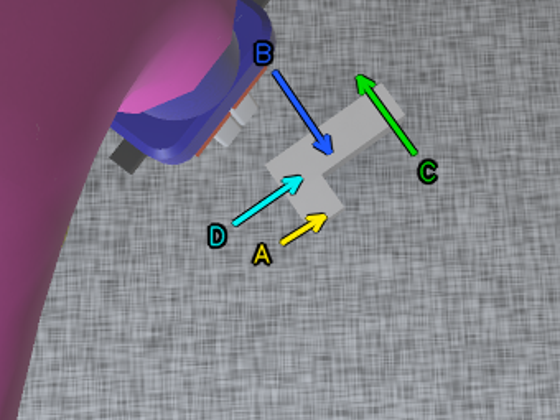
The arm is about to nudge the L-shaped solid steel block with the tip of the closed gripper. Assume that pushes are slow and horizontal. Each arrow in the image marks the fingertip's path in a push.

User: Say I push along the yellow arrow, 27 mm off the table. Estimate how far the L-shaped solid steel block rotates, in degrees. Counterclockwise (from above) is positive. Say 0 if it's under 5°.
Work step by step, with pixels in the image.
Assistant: The push goes from (282, 242) to (323, 217).
In the image, it goes mostly right.
The center of mass is at (331, 156).
The push's line passes below the center of mass.
Pushing right, below the center of mass, turns it counterclockwise.
Answer: 20
